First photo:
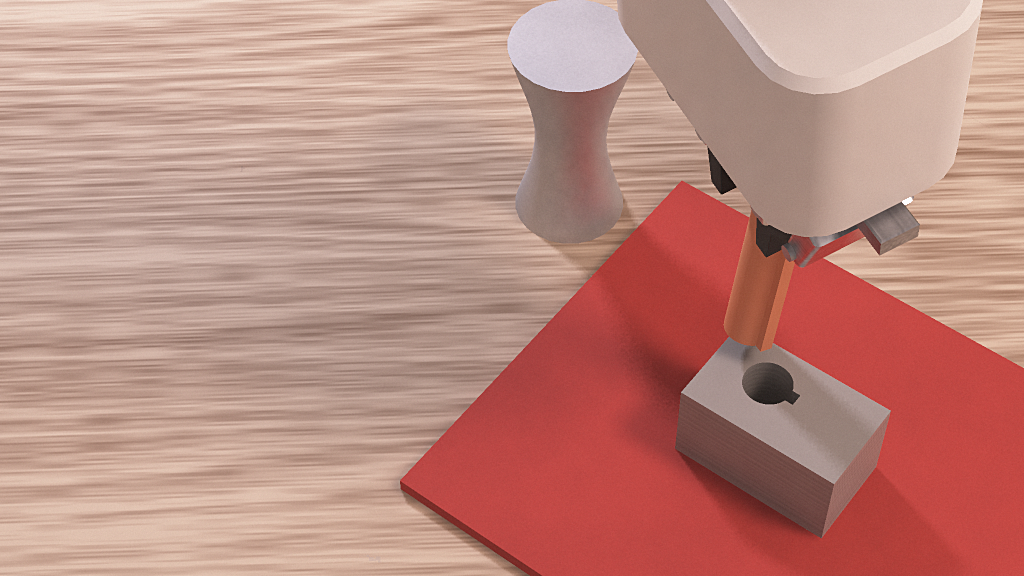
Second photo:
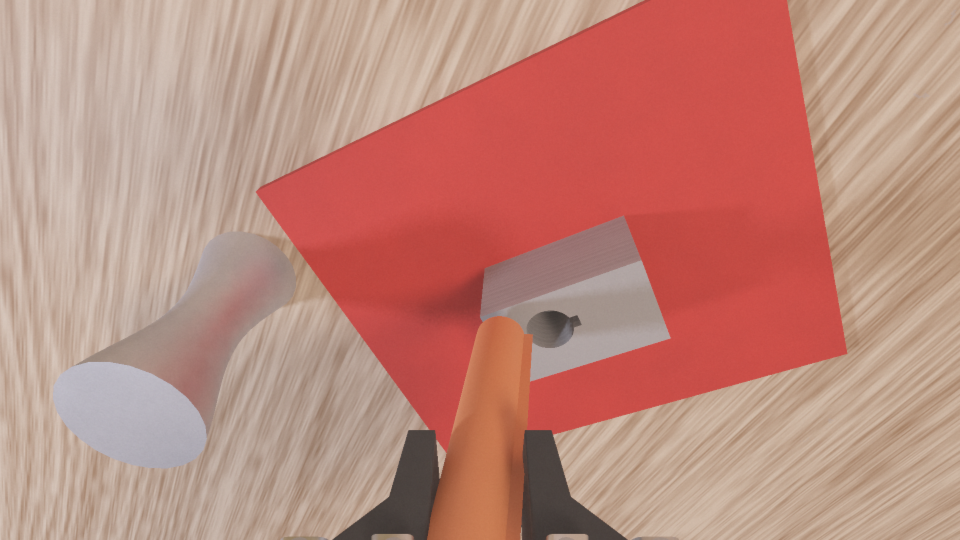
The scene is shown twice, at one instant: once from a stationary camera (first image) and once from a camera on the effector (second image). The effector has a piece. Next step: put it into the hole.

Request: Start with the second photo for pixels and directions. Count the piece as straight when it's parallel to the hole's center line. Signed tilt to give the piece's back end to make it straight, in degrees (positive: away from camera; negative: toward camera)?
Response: +8°

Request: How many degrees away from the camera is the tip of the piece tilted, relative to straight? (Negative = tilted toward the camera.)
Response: 8°

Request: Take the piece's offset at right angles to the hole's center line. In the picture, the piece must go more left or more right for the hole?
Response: More right

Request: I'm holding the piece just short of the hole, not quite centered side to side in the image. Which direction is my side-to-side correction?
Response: Rightward.

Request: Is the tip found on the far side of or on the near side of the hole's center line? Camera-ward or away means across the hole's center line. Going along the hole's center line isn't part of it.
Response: Near side

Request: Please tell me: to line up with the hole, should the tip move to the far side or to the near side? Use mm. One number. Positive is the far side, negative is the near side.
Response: 2.8

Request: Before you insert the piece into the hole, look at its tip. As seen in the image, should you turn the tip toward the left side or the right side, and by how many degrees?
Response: The left side, 3 degrees

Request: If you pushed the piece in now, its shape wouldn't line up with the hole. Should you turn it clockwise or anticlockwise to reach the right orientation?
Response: Turn it anticlockwise.

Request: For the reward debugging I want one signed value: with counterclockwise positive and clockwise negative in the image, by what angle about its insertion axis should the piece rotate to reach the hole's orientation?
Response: 26°
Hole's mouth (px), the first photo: (767, 383)
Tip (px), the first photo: (747, 329)
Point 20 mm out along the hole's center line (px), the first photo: (774, 341)
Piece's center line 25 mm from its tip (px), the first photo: (764, 267)
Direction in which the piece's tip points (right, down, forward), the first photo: [-0.09, 0.70, 0.71]
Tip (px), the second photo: (500, 335)
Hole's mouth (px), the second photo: (550, 329)
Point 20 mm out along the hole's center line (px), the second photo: (554, 374)
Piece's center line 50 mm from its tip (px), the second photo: (480, 455)
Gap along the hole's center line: 6.3 mm
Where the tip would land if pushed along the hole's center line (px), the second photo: (501, 323)
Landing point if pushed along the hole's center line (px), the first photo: (745, 342)

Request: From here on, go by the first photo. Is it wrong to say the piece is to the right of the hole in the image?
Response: Yes

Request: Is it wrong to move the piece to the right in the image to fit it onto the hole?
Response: No
